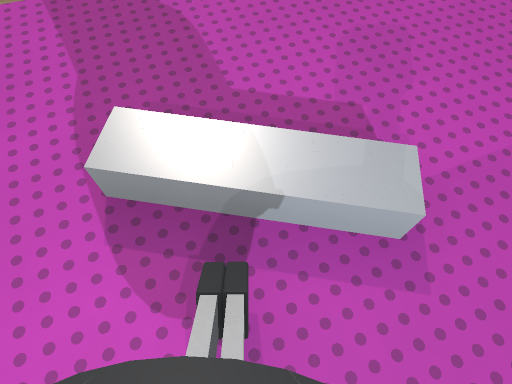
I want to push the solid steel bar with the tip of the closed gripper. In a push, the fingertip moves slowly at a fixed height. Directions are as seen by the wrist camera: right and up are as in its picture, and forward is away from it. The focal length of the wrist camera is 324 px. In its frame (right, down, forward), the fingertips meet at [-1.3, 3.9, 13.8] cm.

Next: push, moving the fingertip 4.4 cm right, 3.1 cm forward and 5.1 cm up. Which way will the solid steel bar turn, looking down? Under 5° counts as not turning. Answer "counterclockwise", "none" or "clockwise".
counterclockwise
